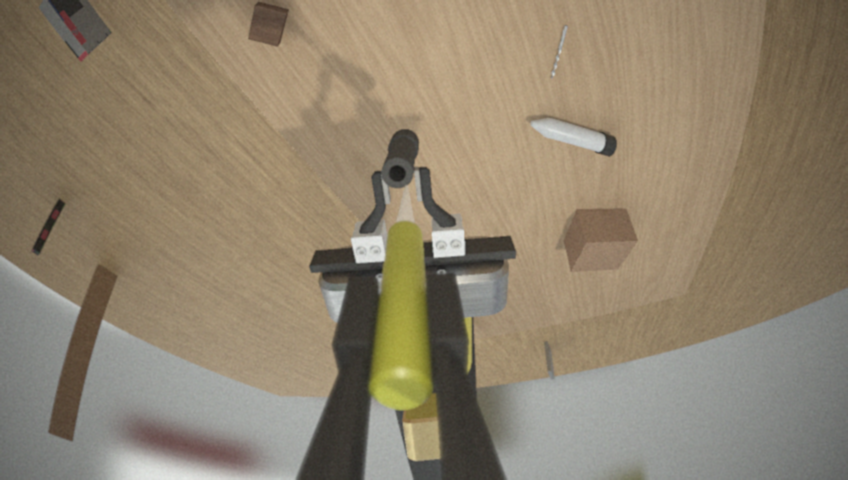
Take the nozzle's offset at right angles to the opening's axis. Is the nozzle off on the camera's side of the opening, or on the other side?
the camera's side
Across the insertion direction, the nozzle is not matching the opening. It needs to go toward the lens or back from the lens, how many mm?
Back from the lens, 2 mm.
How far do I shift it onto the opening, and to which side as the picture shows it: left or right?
5 mm to the left
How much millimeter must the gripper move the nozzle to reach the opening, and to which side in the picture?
5 mm to the left
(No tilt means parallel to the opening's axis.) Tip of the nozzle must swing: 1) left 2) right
2
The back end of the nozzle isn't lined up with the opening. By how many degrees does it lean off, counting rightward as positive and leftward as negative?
+2°
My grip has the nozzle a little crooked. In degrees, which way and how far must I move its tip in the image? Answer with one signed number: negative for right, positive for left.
-2°
